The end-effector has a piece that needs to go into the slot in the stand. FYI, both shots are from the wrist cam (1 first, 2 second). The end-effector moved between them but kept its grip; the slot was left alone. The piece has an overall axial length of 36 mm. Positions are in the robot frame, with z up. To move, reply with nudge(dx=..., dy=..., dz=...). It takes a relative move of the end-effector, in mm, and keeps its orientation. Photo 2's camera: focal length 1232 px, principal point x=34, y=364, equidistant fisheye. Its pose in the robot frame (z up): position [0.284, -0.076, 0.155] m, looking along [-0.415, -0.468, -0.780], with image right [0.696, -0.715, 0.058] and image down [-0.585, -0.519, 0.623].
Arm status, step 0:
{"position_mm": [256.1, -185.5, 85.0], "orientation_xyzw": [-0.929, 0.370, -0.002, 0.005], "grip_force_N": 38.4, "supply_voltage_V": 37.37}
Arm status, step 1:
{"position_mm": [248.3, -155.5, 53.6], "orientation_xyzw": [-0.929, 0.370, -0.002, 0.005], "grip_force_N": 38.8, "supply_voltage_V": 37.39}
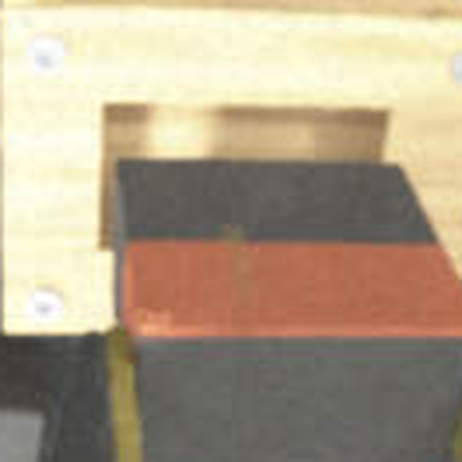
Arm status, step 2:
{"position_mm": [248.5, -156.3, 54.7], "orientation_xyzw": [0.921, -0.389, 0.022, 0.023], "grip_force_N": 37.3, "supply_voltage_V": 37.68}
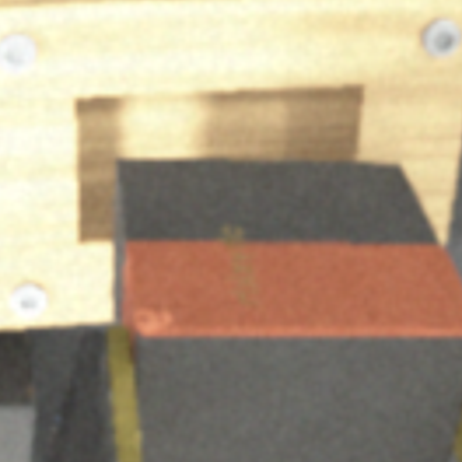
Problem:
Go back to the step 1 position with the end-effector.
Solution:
nudge(dx=-0.2, dy=0.8, dz=-1.1)
